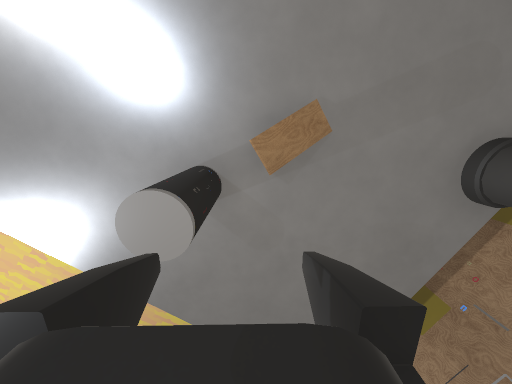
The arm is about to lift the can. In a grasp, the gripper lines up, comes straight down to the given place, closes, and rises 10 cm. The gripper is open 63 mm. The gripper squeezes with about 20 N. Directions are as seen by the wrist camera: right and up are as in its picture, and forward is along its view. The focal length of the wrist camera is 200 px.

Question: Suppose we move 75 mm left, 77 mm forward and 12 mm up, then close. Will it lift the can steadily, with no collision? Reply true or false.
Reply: false

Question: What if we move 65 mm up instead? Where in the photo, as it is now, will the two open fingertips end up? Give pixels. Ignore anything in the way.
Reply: (159, 113) and (302, 113)

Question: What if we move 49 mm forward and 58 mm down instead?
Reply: (194, 321) and (285, 320)

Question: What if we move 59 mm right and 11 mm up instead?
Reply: (293, 236) and (434, 235)

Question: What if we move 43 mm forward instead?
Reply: (191, 239) and (287, 237)
